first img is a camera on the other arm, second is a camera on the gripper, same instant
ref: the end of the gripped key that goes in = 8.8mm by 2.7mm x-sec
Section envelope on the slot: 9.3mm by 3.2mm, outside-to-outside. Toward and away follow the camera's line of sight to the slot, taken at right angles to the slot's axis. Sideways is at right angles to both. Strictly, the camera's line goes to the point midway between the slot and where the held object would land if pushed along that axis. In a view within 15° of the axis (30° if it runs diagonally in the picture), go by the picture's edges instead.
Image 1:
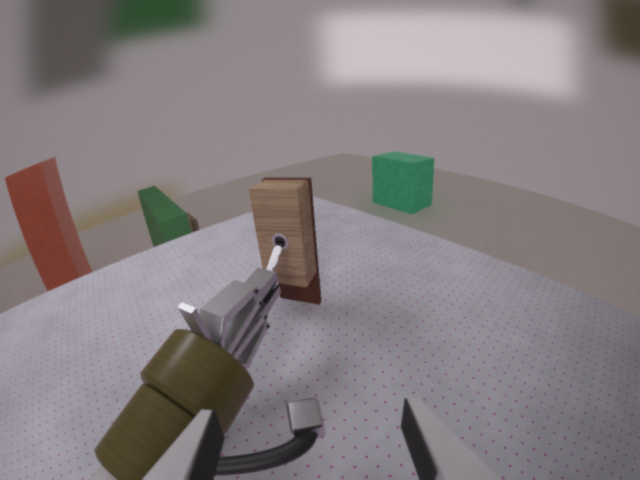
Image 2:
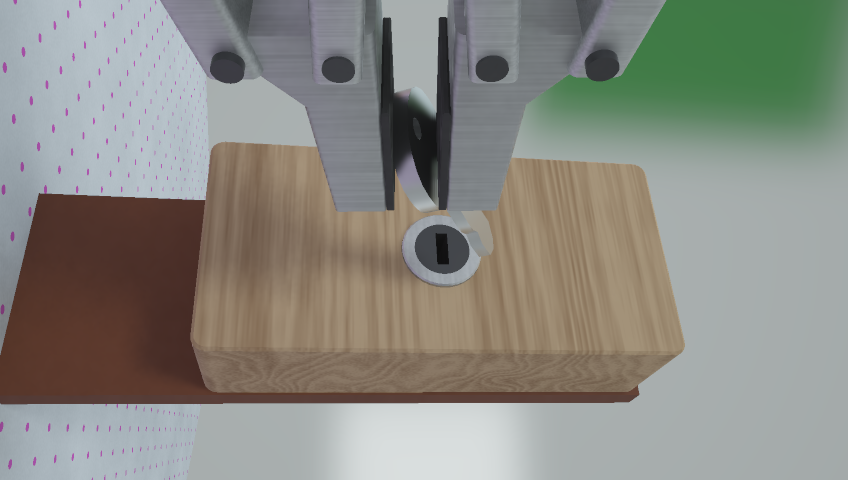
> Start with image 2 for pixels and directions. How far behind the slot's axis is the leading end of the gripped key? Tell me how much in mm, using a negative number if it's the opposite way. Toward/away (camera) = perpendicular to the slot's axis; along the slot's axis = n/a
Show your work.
Image 2: leading end at [487, 244], slot at [442, 248]
Image 1: leading end at [279, 246], slot at [279, 241]
Let g be the gap along the axis, d the offset away from image 2's camera, and s the offset to the right in image 2
s ≈ 10.0 mm
In image 2 it looks 4.8 mm out along the axis: 0.5 g + 0.86 d - 0.04 s = 4.8
In image 1 it looks 2.7 mm across the axis (right is positive): -0.94 d - 0.33 s = 2.7
Solving: g = 21.4 mm, d = -6.4 mm
Answer: -6.4
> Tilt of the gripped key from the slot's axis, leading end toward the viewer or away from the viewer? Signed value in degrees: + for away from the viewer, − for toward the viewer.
14
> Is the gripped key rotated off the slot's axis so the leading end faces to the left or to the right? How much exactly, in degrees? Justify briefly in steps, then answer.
Leading end at [487, 244]
50 mm back along its center line: [404, 126]
If it were straight, that would be at [554, 110]
The difference has a component of 131.5 px to the left
At about 5.62 px/mm, that's 131.5 / 5.62 = 23.4 mm
Its back end leans asin(23.4 / 50) = 28° that way, so its leading end points to the right
Answer: 28° right
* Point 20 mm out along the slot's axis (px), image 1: [272, 250]
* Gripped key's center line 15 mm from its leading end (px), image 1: [274, 258]
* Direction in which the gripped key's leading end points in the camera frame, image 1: [0.24, -0.84, 0.49]
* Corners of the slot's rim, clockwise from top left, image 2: [435, 233], [446, 233], [449, 264], [437, 264]
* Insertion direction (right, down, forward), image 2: [-0.16, 0.48, 0.86]
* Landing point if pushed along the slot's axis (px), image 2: [468, 283]
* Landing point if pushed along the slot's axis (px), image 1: [287, 237]
